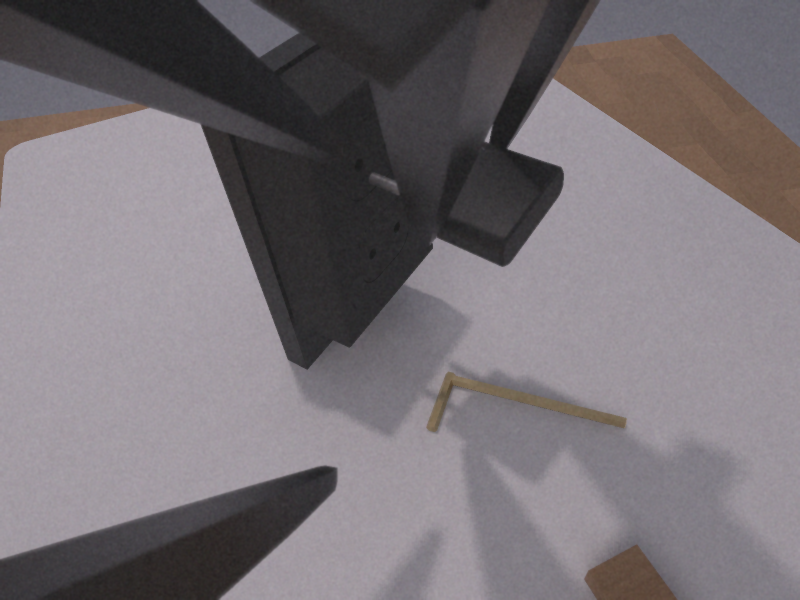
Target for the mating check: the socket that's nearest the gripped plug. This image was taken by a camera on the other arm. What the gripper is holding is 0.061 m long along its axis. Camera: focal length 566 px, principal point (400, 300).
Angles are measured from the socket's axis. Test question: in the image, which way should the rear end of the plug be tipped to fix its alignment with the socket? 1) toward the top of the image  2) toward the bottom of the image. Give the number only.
1

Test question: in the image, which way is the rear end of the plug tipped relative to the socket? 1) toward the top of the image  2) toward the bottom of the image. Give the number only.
2

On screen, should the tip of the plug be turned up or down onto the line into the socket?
down

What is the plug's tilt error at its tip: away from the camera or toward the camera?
The tip is off by 5° away from the camera.

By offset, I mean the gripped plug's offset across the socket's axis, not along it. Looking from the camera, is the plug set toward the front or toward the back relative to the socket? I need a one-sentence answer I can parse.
It is set toward the back.

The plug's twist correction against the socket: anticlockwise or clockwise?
The twist correction is clockwise.

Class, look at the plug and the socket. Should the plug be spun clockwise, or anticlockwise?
clockwise

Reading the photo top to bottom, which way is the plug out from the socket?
Toward the bottom
